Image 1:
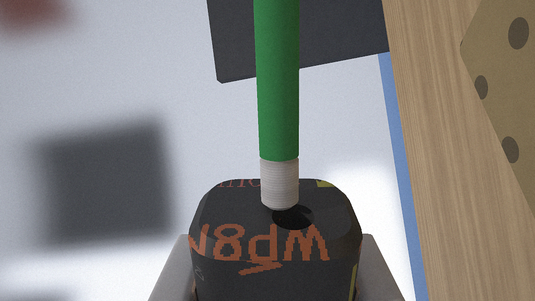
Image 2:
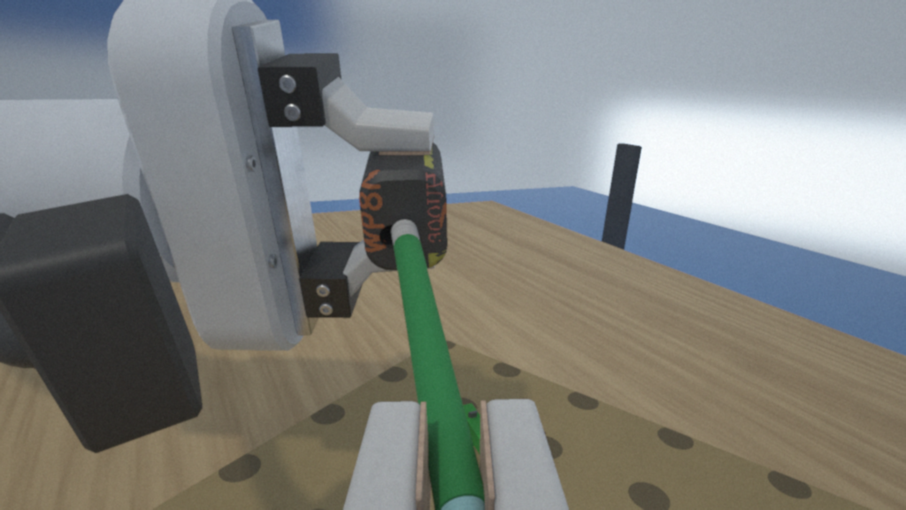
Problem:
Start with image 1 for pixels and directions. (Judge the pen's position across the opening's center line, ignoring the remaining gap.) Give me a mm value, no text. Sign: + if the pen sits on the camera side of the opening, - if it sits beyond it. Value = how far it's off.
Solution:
-3
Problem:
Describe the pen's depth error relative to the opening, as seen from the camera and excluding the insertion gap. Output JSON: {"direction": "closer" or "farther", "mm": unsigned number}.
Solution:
{"direction": "farther", "mm": 3}
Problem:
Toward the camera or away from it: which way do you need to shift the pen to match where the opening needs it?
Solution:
Toward
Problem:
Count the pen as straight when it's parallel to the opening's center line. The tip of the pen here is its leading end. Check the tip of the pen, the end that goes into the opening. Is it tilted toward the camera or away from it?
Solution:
Toward the camera
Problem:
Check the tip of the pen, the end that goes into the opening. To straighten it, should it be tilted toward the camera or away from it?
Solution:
Away from it
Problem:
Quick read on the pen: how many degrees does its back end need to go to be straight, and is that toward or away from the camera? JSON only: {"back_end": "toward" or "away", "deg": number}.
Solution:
{"back_end": "toward", "deg": 6.4}
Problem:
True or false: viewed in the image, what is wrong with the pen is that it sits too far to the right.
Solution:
False
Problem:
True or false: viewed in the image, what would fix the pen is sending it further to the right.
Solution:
True
